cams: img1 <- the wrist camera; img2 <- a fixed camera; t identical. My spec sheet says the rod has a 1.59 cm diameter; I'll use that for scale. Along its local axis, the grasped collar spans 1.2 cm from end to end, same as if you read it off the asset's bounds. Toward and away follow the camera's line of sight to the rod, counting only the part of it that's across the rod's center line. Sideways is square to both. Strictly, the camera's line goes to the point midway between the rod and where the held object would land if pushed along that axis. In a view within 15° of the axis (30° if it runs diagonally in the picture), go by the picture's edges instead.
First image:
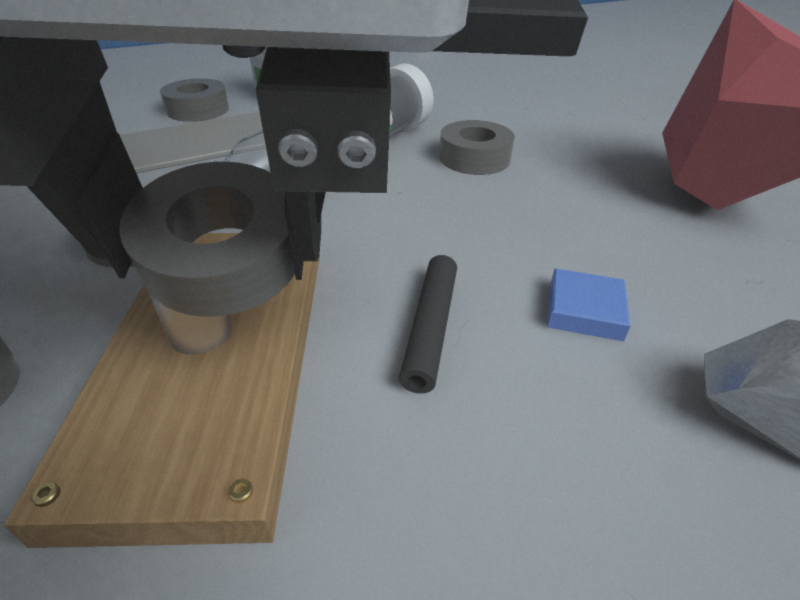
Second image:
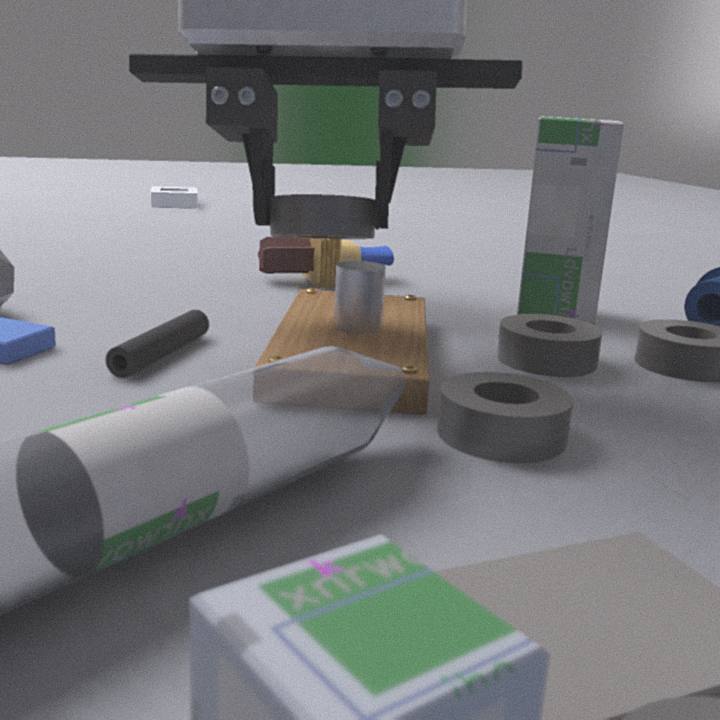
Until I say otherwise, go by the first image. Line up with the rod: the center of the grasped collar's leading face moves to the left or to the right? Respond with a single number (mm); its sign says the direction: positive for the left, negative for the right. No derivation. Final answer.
10

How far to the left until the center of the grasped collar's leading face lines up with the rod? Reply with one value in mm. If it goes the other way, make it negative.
10

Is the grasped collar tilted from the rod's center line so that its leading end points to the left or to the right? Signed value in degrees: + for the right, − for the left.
2.7

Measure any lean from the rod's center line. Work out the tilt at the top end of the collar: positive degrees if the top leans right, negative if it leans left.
-2.7°

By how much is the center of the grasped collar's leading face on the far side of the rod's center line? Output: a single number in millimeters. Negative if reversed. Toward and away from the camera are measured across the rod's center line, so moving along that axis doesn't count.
-10

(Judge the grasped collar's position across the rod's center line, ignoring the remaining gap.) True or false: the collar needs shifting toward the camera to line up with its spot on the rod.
False

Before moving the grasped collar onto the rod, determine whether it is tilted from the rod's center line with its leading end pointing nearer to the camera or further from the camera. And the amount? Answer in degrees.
Further, 11.4°
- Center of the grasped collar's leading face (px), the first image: (223, 255)
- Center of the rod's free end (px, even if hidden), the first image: (179, 270)
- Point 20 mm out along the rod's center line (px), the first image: (153, 194)
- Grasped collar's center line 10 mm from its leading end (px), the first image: (213, 221)
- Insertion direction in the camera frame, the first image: [-0.01, 0.76, 0.65]
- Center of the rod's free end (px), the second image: (361, 265)
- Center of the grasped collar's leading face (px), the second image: (322, 237)
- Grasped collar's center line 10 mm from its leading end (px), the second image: (323, 205)
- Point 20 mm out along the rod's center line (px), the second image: (364, 202)
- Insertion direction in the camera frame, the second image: [-0.05, 0.95, 0.30]
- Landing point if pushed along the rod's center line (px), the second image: (321, 260)
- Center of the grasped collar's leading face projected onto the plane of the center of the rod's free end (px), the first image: (231, 282)
